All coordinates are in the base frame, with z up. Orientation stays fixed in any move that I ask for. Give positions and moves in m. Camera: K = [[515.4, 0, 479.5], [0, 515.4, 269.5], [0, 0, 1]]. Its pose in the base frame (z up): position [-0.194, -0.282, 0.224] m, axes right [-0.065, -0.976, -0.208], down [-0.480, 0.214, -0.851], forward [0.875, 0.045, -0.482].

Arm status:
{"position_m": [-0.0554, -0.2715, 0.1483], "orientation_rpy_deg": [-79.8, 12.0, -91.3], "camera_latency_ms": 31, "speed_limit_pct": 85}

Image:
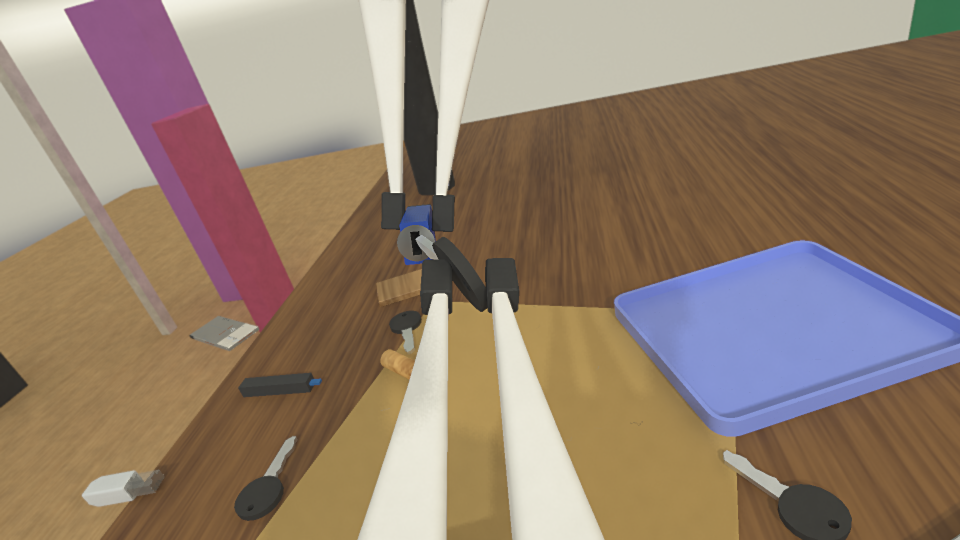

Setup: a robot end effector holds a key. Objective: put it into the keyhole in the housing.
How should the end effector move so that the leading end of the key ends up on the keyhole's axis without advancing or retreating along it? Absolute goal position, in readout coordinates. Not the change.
[-0.0554, -0.2690, 0.1484]
